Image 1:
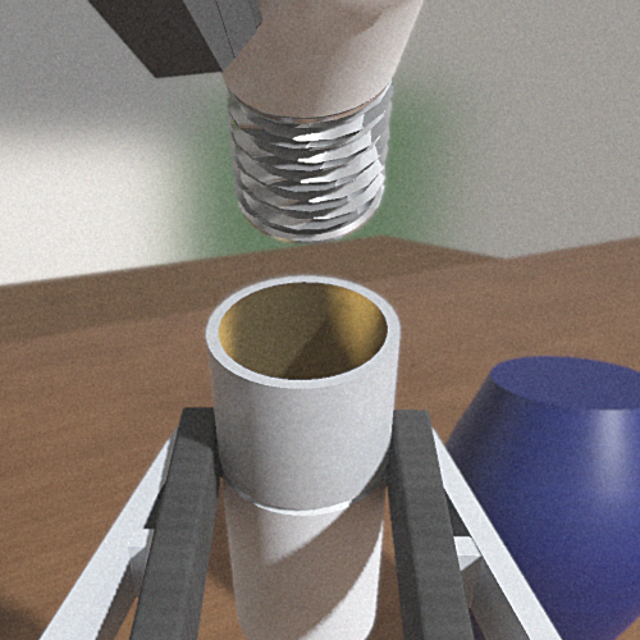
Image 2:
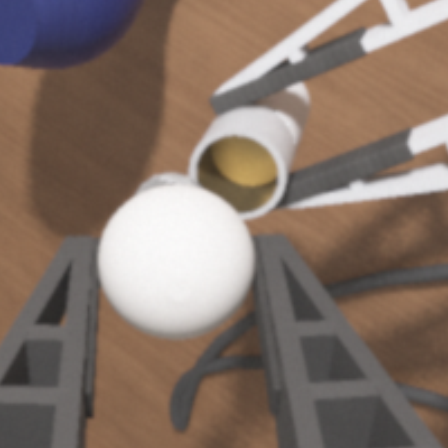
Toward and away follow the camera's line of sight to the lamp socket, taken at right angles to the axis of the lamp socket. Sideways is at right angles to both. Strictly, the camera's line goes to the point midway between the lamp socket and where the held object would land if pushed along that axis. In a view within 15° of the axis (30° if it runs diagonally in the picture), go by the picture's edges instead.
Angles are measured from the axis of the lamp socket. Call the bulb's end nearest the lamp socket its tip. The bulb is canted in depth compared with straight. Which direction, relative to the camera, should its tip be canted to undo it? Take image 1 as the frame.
Toward the camera

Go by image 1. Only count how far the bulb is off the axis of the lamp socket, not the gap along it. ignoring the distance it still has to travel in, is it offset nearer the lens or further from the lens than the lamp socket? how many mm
further from the lens, 14 mm

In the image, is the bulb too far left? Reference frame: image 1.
No

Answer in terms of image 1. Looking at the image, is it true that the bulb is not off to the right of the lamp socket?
No

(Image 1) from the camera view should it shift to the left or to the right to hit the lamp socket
to the left
